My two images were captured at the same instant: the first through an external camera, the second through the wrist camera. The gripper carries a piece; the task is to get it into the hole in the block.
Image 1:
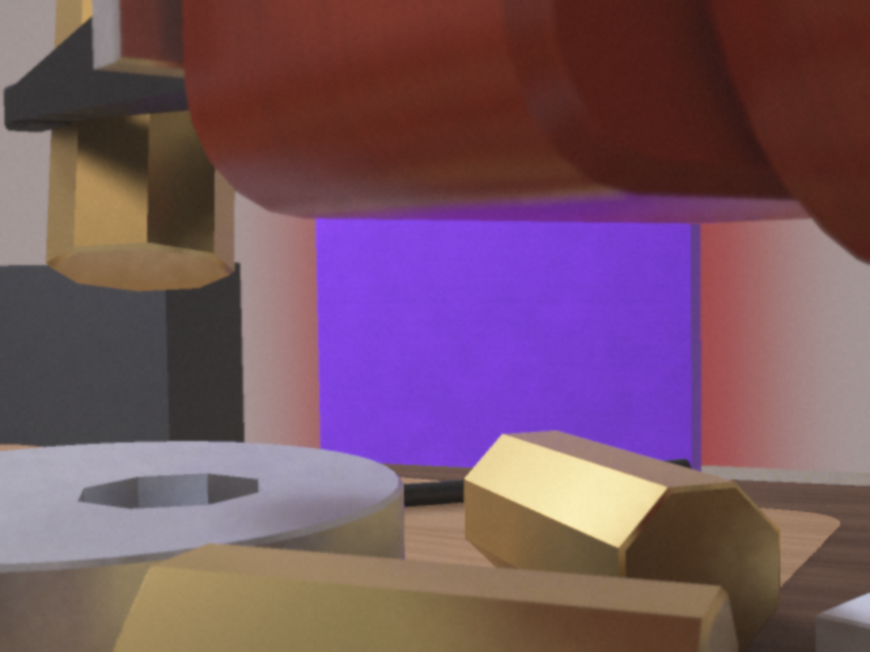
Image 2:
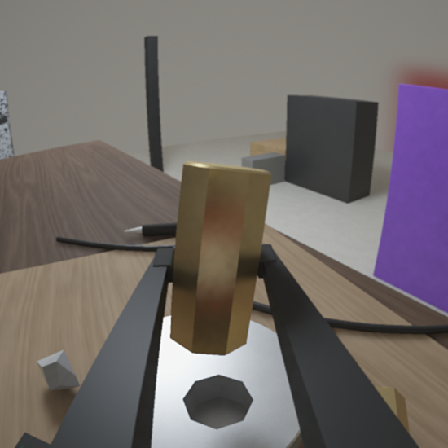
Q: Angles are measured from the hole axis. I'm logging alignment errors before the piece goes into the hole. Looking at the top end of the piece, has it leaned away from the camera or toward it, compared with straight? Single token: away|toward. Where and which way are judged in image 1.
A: away
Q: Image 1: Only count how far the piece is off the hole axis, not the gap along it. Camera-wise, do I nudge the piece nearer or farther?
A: nearer
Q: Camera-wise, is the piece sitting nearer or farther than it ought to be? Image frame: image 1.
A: farther
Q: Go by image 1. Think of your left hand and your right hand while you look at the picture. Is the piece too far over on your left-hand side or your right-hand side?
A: It's too far over on the left-hand side.
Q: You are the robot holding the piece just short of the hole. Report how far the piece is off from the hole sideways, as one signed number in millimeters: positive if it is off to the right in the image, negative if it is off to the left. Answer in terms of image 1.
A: -4 mm
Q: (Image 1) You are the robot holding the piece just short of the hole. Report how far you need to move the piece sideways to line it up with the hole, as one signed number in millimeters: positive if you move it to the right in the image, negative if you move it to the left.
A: +4 mm
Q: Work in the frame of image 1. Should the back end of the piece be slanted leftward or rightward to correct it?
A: It should be slanted leftward.
